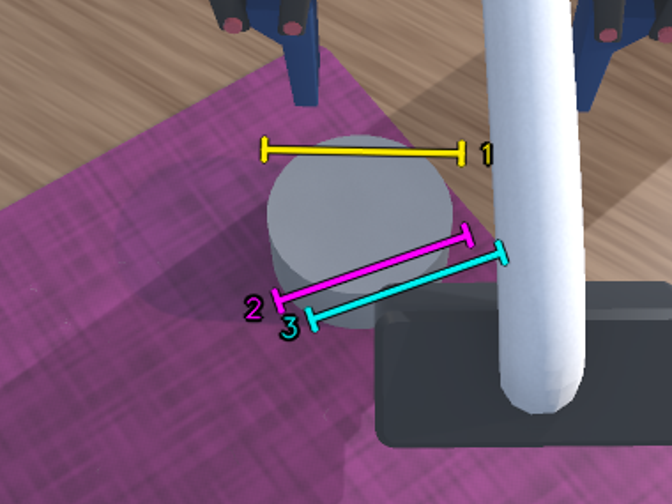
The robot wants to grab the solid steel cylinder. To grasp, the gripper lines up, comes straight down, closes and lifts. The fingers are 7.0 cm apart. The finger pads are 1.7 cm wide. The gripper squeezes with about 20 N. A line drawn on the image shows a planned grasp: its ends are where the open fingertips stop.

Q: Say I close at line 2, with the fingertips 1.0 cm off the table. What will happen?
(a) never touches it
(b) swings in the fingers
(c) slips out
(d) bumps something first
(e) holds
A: e
